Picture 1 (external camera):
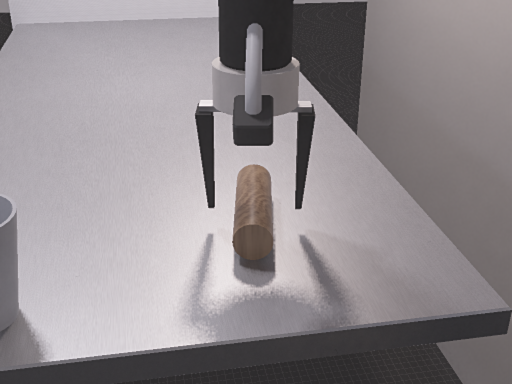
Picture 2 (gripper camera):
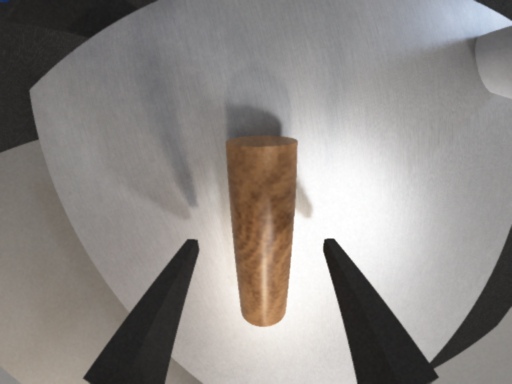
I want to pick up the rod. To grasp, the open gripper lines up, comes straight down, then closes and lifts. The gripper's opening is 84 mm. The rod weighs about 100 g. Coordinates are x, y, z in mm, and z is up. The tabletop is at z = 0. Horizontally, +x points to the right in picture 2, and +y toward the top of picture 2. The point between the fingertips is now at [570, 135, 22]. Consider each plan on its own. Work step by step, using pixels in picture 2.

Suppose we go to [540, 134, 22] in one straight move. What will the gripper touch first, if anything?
Path of the gripper's tip: [260, 245] to [216, 244]
Height above the table: 22 mm to 22 mm
After 22 mm, a finger hits the rod at [291, 249].
Answer: The rod

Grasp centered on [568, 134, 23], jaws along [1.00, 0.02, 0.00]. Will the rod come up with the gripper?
Open fingertips: [196, 245] and [321, 244]
Their height above the table: 23 mm
Way in: clear.
The fingers overlap it by 17 mm from their tips.
Width at the pads: 38 mm
Once gripped, the pads press on it about 10° from head-on.
Weight: about 100 g
Center of mass: [263, 245], 2 mm horizontally from the middle of where it's gripped
The pads can hold that.
Answer: Yes

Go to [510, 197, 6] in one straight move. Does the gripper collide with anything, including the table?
Path of the gripper's tip: [260, 245] to [169, 147]
Height above the table: 22 mm to 6 mm
After 33 mm, a finger hits the rod at [293, 219].
Answer: Yes.
